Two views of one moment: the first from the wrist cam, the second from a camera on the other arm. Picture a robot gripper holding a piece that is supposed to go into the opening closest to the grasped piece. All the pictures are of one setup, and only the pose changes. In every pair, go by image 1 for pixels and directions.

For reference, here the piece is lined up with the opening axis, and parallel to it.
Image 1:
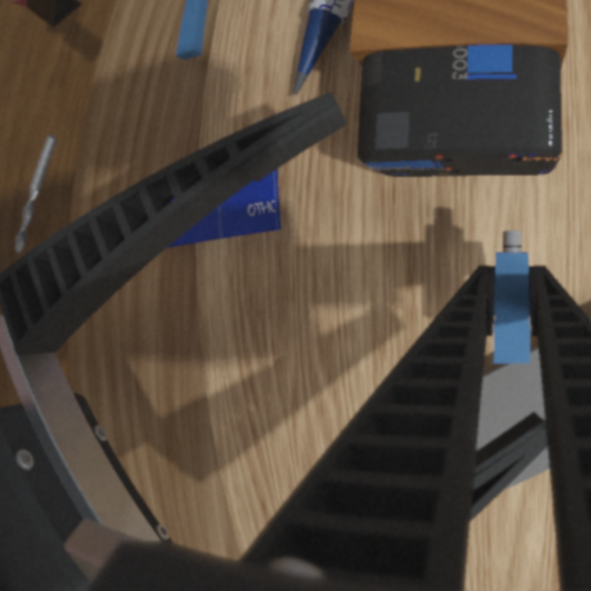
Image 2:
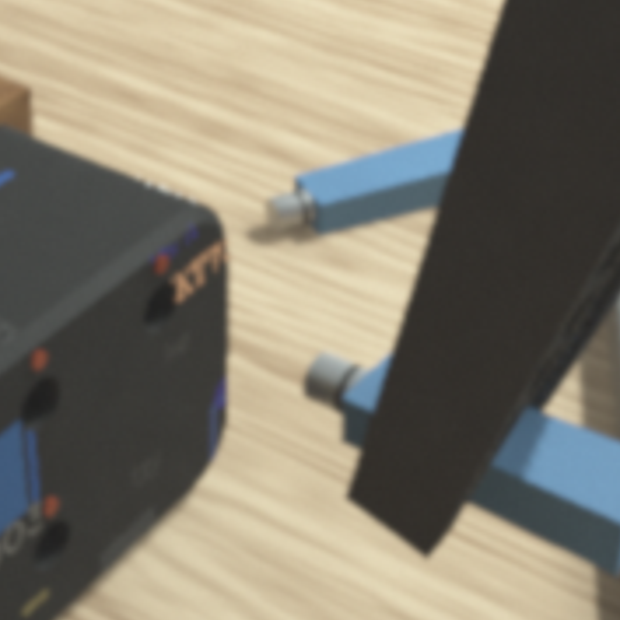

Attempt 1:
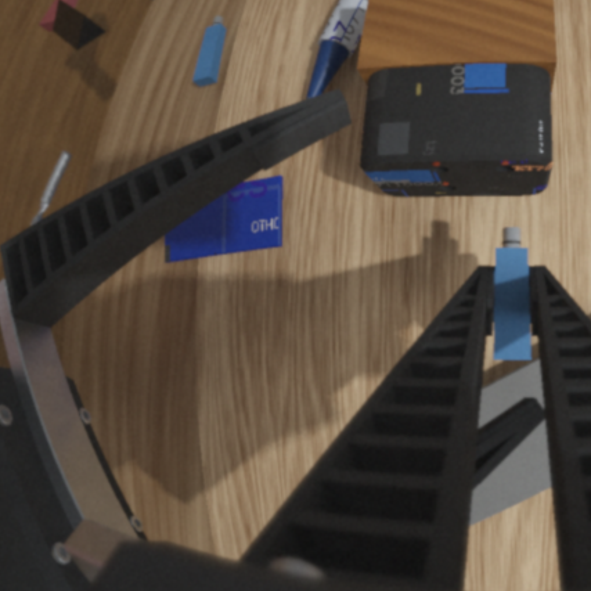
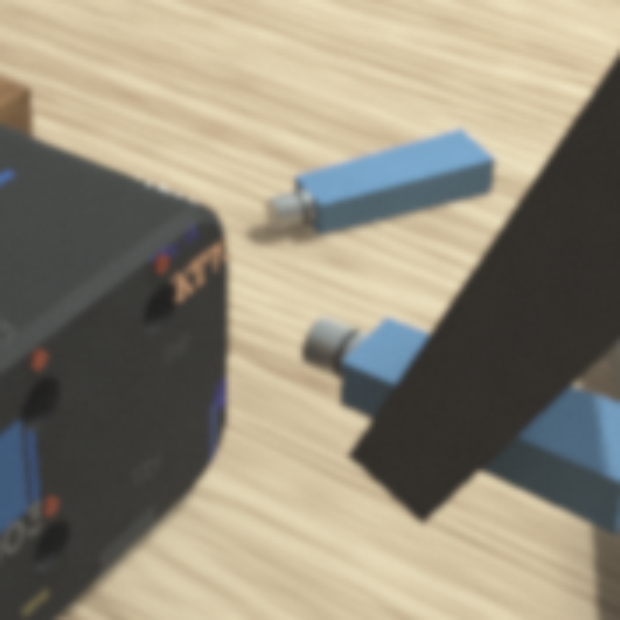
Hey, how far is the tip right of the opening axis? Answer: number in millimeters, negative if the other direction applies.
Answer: 1.9
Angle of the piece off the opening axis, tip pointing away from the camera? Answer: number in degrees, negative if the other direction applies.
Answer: 0
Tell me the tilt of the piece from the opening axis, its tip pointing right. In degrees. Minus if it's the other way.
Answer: 0

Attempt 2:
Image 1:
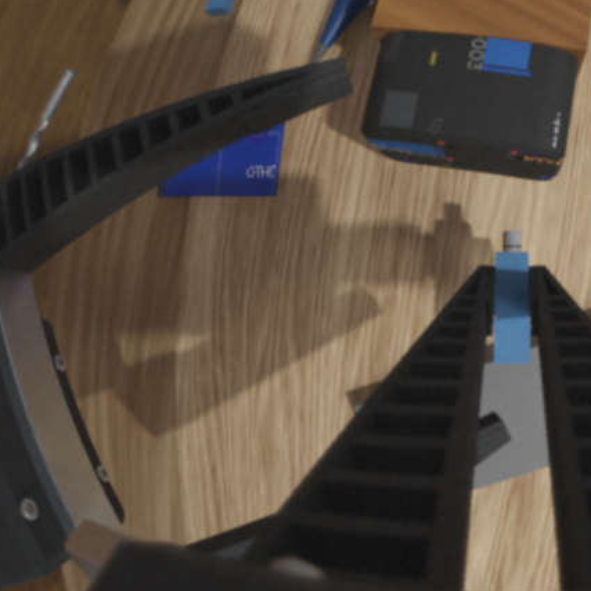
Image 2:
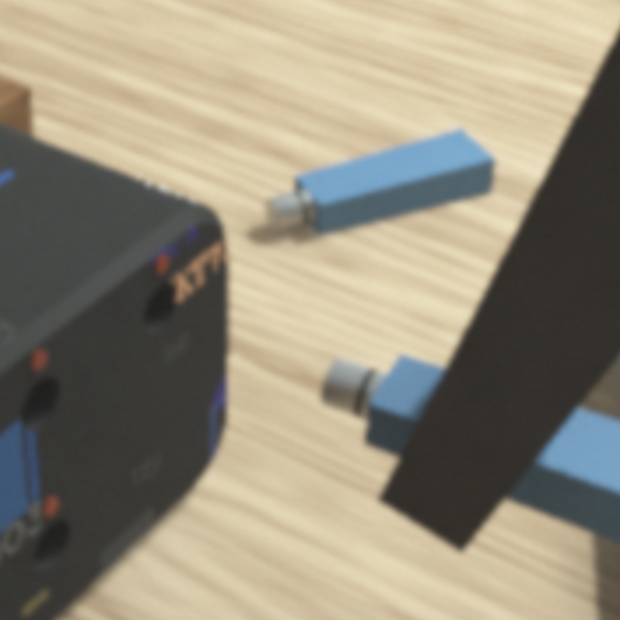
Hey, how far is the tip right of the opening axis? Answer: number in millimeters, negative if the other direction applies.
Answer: 2.7
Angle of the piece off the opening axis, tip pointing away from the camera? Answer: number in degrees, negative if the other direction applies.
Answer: -2
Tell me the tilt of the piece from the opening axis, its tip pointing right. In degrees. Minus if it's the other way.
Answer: -9

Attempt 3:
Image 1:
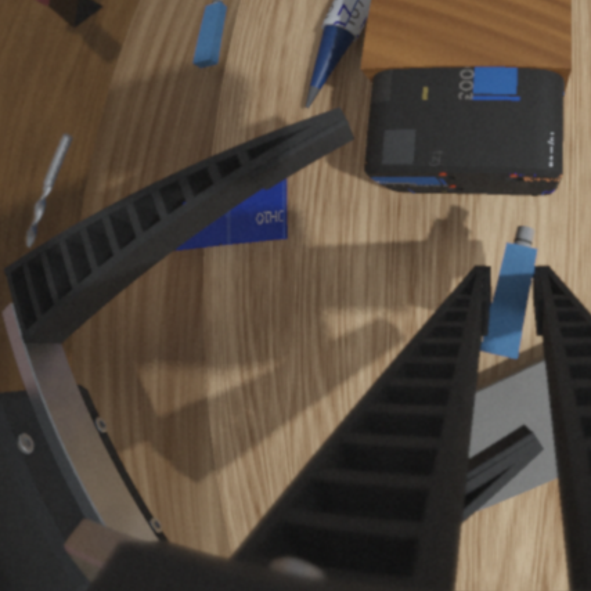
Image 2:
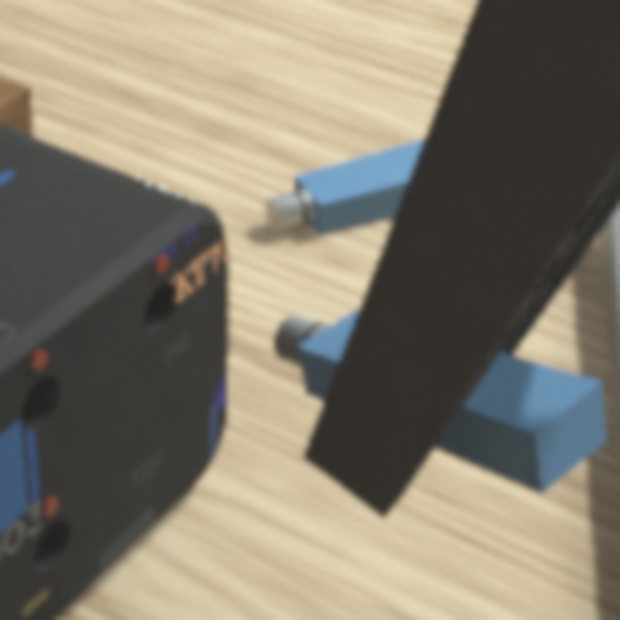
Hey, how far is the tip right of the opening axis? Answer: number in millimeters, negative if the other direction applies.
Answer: 4.1
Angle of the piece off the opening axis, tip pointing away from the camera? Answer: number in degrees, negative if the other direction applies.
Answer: 13
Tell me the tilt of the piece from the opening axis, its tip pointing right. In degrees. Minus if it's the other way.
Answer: 10
